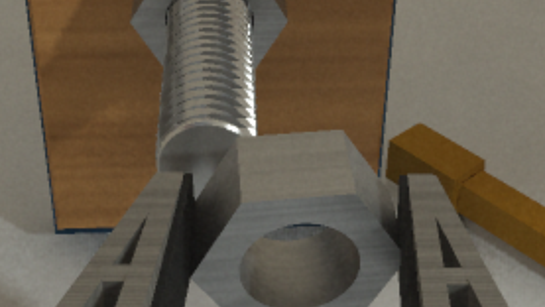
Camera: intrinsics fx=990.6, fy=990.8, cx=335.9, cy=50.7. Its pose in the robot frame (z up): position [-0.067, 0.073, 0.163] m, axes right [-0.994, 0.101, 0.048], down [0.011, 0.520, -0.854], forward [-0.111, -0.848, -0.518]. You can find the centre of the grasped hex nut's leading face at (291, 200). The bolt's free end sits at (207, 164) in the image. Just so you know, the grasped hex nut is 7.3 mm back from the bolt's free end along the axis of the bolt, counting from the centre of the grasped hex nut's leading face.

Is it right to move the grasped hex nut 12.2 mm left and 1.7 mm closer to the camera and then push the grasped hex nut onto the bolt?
No. Tilt the grasped hex nut's back end 2.7 degrees closer to the camera, pivoting on its leading end. Then make that move, and slide it straight on.
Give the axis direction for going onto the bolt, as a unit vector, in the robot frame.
[0.00, -1.00, 0.00]
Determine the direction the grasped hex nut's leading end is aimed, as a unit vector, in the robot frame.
[0.03, -1.00, 0.05]
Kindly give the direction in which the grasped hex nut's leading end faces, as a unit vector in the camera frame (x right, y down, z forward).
[-0.13, -0.56, 0.82]
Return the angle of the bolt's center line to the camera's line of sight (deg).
37.8
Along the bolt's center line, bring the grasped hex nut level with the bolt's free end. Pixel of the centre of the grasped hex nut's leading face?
(288, 169)
